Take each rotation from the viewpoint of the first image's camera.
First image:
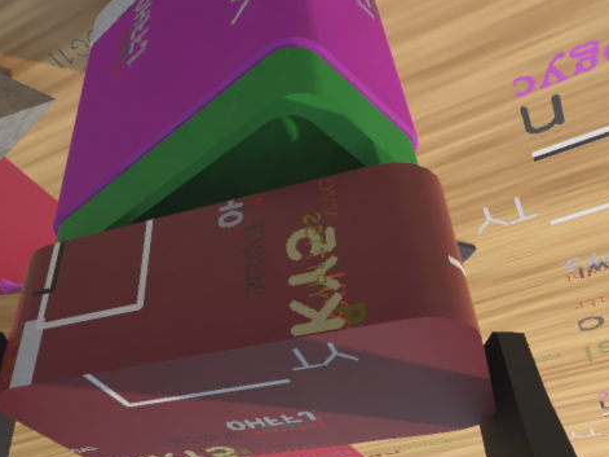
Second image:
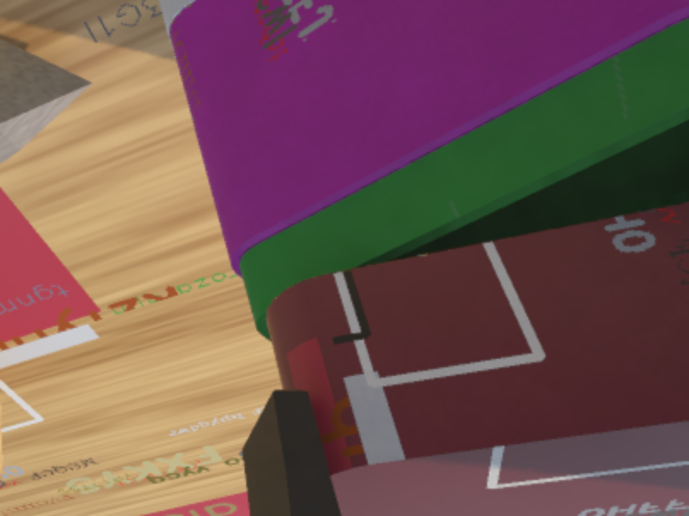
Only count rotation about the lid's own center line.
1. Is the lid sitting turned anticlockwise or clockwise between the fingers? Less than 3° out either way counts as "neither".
Anticlockwise
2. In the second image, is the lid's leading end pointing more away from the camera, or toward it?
Away
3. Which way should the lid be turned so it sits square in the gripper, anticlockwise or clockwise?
Clockwise
